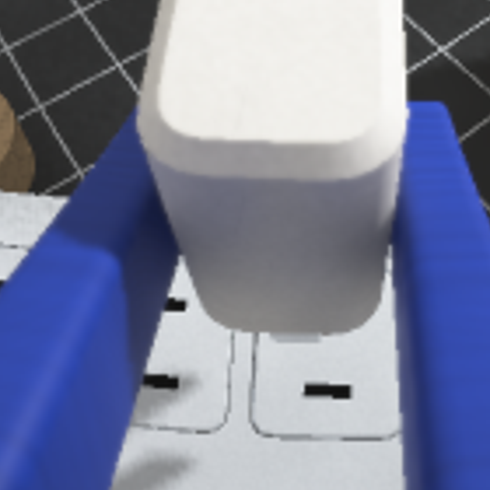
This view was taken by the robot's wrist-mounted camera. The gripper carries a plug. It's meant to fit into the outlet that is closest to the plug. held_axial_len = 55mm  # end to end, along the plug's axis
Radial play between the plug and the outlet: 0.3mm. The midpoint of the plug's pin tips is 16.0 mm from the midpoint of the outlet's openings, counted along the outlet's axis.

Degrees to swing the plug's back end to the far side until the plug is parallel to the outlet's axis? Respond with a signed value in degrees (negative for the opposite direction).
0
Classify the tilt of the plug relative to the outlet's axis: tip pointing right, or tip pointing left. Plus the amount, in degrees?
0 deg
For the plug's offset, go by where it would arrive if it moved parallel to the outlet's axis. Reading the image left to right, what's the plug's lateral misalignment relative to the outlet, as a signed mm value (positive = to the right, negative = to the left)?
-4 mm
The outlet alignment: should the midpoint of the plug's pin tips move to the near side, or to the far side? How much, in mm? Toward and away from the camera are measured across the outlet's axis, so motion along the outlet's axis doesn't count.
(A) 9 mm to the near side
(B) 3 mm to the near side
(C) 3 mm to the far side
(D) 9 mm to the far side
B
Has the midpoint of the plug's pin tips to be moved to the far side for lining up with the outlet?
no
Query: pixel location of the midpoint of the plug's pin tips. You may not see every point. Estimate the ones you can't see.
(297, 294)
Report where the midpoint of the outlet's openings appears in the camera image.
(328, 351)
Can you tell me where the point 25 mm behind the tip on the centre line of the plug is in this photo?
(290, 208)
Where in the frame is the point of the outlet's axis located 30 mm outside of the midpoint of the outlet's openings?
(327, 273)
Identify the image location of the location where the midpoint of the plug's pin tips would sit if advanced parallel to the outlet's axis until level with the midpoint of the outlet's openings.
(301, 332)
